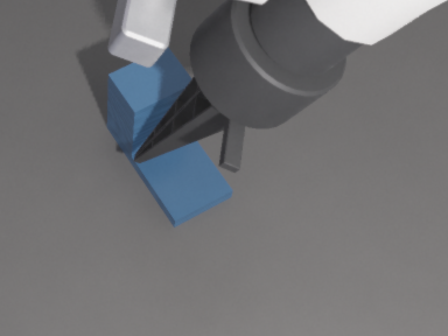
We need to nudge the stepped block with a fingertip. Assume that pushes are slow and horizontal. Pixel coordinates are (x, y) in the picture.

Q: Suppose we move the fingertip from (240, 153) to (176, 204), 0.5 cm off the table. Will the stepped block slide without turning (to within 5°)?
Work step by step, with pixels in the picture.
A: In the picture, it goes mostly left.
The center of mass is at (155, 120). Projected to the push's height, it's at (153, 137).
The push's line passes below the center of mass.
Pushing left, below the center of mass, turns it clockwise.
Answer: No
